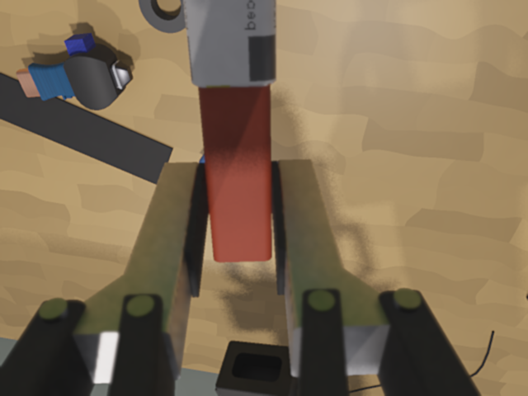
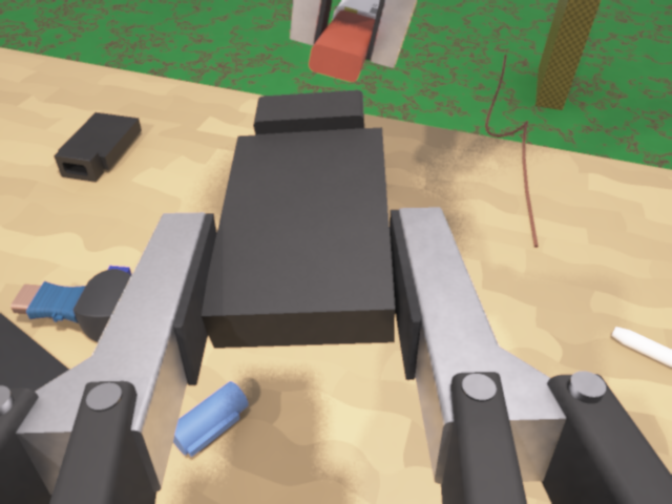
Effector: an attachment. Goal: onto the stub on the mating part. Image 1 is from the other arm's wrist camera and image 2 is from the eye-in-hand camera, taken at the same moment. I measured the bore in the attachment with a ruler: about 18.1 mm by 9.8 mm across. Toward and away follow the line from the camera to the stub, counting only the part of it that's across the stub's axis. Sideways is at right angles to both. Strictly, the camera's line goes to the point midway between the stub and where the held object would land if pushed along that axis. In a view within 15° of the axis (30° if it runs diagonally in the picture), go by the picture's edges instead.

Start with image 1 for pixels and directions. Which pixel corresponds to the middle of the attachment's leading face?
(256, 366)
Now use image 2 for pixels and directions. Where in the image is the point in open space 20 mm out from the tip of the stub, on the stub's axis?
(324, 82)
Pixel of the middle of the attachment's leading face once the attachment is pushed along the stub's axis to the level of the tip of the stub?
(343, 66)
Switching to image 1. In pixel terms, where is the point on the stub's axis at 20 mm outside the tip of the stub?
(245, 302)
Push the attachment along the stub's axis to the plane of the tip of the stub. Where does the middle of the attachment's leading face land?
(252, 252)
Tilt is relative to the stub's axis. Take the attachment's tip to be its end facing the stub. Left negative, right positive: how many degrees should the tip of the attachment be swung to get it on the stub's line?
11.7°
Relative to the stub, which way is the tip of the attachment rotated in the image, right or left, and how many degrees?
Left, 11.7 degrees
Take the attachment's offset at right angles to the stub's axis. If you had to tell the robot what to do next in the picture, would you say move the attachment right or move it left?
I'd say move it left.
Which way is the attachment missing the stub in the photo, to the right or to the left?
It's missing it to the right.
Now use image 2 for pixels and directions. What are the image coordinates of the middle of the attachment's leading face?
(313, 123)
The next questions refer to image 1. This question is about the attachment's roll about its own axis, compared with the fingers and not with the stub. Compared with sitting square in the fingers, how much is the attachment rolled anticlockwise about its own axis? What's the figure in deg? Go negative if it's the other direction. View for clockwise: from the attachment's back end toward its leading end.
4.5
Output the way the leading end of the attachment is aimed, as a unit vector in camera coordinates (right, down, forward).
[-0.21, -0.74, -0.63]
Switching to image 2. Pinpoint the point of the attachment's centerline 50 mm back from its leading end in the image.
(304, 263)
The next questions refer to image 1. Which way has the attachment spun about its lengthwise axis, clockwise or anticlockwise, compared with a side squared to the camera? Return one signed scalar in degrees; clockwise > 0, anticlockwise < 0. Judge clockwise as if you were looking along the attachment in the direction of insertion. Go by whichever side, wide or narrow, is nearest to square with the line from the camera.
-35.8
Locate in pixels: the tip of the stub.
(242, 252)
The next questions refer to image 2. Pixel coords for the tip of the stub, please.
(334, 63)
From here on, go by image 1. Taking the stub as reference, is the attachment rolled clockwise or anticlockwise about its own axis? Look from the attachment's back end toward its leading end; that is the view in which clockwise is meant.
Anticlockwise
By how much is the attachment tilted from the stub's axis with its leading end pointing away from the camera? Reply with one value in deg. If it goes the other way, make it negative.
-10.7
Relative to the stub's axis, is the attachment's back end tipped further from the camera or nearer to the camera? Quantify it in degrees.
Further, 10.7°
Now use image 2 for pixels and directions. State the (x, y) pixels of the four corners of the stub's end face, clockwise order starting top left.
(312, 42), (363, 56), (356, 83), (307, 69)
